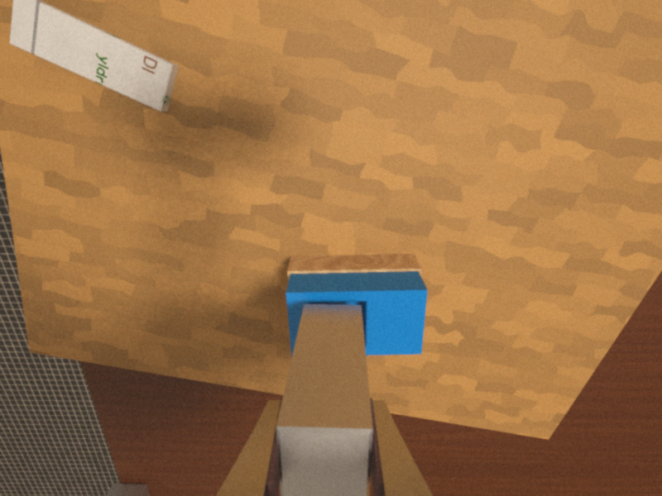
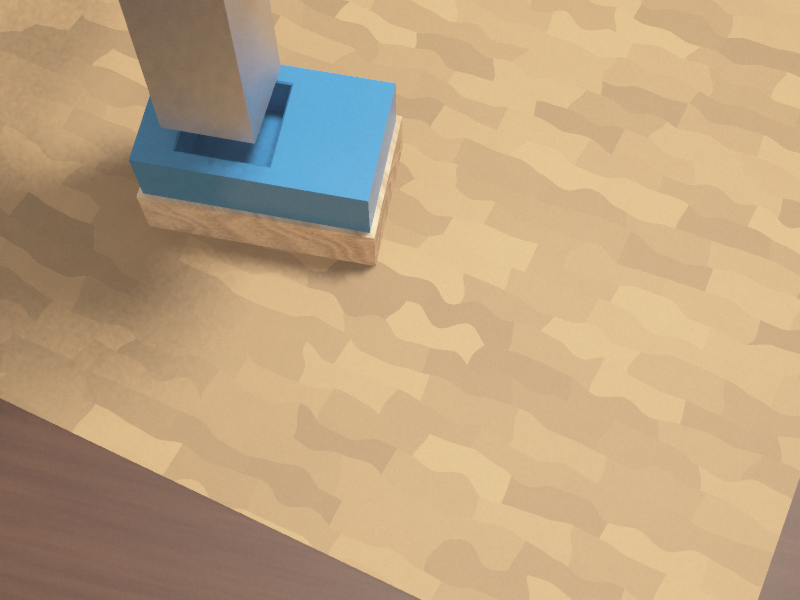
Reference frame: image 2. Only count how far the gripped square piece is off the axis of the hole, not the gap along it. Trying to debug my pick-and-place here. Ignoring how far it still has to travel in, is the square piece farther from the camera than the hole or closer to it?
Farther

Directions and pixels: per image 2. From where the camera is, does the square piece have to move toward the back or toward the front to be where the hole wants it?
front

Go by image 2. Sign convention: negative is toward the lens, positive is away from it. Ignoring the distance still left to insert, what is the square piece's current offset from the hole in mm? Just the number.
3.7

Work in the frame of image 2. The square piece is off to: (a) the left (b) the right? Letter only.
a

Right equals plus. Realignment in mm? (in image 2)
2.1 mm

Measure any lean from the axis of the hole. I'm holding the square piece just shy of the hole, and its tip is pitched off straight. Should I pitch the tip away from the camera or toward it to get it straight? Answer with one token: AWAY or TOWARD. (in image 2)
AWAY

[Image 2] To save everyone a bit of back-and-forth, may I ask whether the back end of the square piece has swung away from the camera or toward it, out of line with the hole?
Away

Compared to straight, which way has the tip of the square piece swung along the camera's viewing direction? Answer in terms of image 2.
Toward the camera
